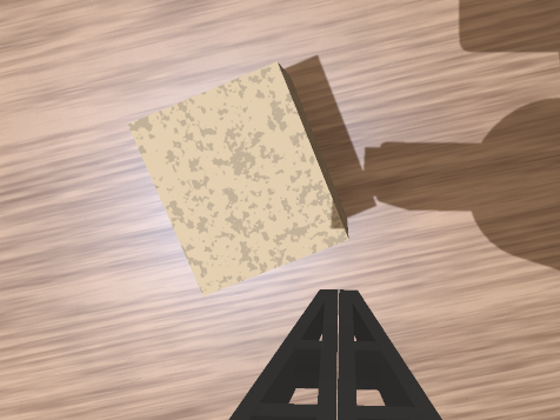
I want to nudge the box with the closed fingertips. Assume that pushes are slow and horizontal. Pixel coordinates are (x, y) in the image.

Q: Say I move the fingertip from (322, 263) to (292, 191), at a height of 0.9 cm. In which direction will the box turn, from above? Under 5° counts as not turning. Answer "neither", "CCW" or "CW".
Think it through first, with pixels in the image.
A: In the image, it goes mostly up.
The center of mass is at (250, 176). Projected to the push's height, it's at (257, 173).
The push's line passes right of the center of mass.
Pushing up, right of the center of mass, turns it counterclockwise.
Answer: CCW
